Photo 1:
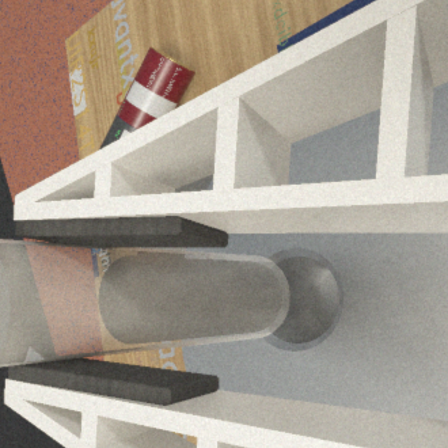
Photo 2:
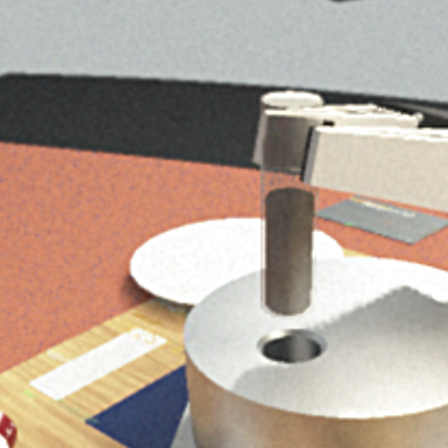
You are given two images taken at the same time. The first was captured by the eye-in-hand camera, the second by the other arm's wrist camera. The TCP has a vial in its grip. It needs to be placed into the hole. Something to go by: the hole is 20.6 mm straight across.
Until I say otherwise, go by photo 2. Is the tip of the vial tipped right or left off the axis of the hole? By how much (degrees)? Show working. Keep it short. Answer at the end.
Tip at (288, 307)
50 mm back along its center line: (290, 163)
If it were straight, that would be at (286, 161)
The difference has a component of 4.5 px right
At about 3.26 px/mm, that's 4.5 / 3.26 = 1.4 mm
Its back end leans asin(1.4 / 50) = 2° that way, so its tip points left
Answer: left, 2°
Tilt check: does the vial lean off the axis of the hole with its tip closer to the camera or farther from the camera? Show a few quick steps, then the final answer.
If it were straight, the vial would be seen about 63° from end-on
It's seen about 61° from end-on
Its back end leans 63 - 61 = 2° closer to the camera, so its tip points farther from the camera
Answer: farther
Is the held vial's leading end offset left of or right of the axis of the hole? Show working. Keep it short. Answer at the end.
Tip at (288, 307), hole at (291, 345)
Gap along the axis ≈ 14.5 mm
Pushed straight in, it lands at (288, 346)
Its miss has a component of 2.7 px left
Scale that way ≈ 2.94 px/mm
Offset = 2.7 / 2.94 = 0.9 mm
Answer: left
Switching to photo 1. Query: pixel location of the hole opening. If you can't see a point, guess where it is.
(292, 299)
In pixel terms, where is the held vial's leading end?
(254, 297)
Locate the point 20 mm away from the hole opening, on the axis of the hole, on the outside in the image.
(244, 296)
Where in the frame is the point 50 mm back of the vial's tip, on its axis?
(82, 301)
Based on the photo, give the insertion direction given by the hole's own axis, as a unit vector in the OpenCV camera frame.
[0.73, 0.02, 0.68]
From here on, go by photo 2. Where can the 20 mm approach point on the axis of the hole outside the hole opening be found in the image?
(290, 291)
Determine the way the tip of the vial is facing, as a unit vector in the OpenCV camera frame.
[-0.04, 0.88, 0.47]
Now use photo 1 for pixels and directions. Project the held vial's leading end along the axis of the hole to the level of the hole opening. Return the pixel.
(288, 299)
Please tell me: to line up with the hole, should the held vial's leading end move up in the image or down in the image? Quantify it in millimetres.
0.0 mm
